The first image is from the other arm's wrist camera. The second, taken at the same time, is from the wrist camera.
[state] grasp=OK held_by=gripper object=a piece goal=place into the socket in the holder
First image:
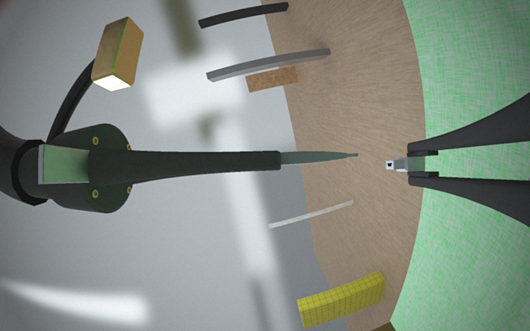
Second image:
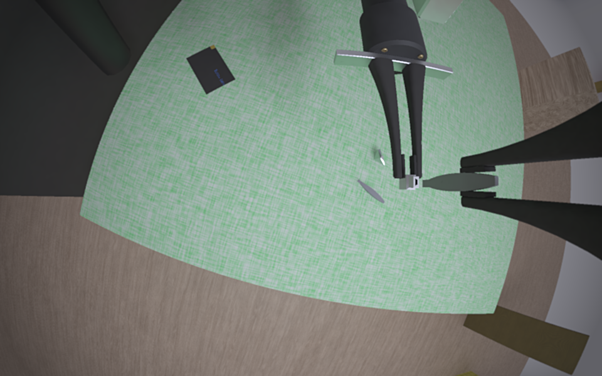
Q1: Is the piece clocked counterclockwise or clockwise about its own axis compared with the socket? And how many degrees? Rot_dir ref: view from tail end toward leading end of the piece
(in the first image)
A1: Hard to tell from this view: probably between 30 deg clockwise and 6 deg counterclockwise. A closer look or another angle would help.
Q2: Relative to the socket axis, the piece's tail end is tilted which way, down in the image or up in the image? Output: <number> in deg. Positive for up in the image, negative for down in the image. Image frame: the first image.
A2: -2
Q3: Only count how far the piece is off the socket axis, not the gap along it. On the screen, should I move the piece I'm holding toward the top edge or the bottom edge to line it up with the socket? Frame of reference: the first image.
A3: bottom
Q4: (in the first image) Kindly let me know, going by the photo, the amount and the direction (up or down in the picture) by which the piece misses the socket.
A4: Up, 5.6 mm
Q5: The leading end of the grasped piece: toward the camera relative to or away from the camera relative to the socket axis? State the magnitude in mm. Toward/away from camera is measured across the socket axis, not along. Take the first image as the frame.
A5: Away, 1.5 mm
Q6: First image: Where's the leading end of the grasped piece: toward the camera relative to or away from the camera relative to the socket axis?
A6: Away
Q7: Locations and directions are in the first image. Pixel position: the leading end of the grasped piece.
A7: (356, 155)
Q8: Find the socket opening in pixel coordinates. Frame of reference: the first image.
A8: (389, 164)
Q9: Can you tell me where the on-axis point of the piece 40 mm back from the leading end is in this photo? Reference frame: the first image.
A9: (282, 159)
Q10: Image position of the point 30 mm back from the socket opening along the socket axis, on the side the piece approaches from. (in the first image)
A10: (341, 166)
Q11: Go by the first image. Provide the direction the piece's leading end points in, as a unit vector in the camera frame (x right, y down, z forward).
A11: [1.00, -0.06, -0.02]
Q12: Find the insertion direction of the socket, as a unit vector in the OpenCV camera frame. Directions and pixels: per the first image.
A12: [1.00, -0.03, -0.04]
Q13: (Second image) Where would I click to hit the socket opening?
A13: (416, 182)
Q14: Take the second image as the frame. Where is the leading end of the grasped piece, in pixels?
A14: (423, 183)
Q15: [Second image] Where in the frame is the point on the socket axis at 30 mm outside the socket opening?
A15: (438, 181)
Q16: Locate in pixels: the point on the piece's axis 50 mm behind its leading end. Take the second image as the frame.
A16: (475, 181)
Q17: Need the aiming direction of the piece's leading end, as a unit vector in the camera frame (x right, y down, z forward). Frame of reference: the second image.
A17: [-0.04, -0.01, 1.00]
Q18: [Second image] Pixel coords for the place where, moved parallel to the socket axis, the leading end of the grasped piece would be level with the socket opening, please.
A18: (409, 183)
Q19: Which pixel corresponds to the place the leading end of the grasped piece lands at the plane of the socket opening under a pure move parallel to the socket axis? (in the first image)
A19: (388, 154)
